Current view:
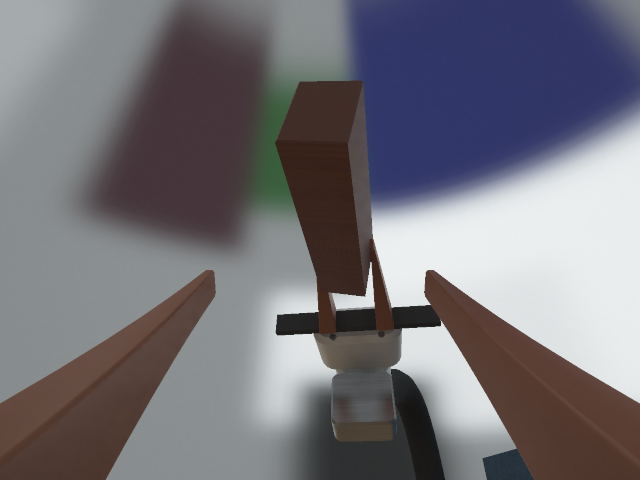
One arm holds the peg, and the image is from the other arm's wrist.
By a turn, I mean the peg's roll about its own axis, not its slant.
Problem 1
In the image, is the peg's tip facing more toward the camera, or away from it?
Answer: Toward

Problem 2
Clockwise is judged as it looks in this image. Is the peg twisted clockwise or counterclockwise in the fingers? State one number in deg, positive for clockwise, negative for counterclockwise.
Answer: 12

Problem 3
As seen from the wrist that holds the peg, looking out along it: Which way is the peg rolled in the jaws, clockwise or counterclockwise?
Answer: Counterclockwise
